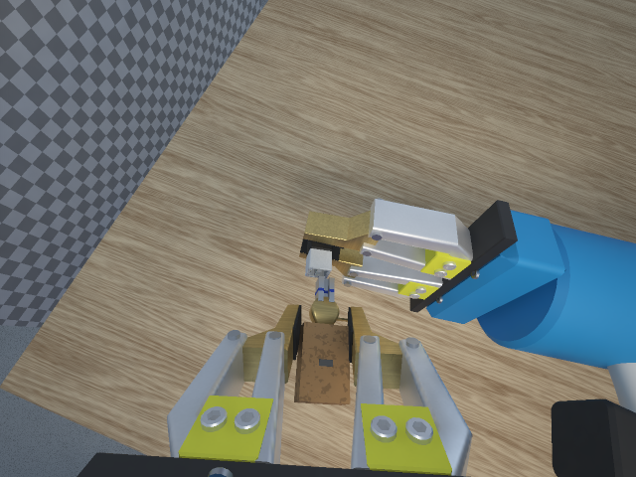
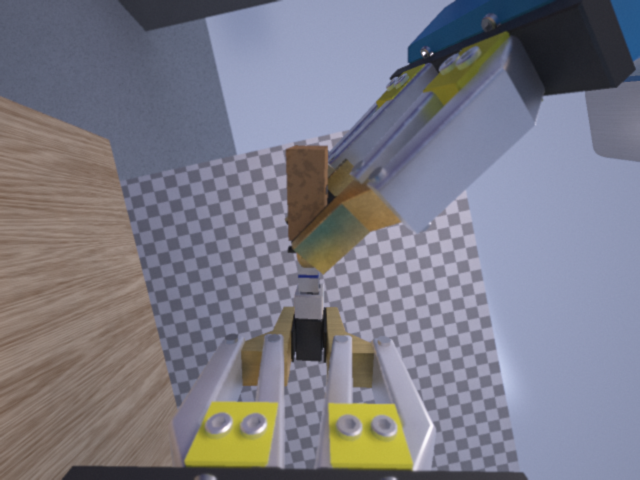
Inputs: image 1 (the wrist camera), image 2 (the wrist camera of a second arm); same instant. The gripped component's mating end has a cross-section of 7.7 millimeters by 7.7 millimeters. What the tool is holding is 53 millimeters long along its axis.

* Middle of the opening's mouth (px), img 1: (318, 273)
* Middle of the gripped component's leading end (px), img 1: (325, 279)
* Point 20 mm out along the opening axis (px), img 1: (316, 313)
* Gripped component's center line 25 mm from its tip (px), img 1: (323, 331)
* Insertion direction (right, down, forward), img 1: [0.04, -0.85, 0.53]
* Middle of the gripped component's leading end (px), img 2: (309, 287)
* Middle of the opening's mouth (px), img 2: (309, 289)
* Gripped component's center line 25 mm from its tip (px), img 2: (309, 227)
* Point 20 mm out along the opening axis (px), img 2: (309, 244)
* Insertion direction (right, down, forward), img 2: [-0.01, 0.94, 0.35]
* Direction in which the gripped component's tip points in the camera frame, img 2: [-0.01, 0.94, 0.35]
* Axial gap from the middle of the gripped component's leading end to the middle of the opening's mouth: 2.9 mm
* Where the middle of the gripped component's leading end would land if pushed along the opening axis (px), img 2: (309, 293)
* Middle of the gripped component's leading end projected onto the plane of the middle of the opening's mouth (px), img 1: (325, 274)

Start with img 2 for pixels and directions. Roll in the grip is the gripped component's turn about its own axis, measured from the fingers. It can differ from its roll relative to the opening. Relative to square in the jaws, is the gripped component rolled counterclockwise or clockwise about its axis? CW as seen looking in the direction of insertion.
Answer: Clockwise

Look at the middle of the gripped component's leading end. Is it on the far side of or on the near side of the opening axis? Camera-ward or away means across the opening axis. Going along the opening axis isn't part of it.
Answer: Near side

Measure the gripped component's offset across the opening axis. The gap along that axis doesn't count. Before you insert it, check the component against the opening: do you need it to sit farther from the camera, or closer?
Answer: Farther
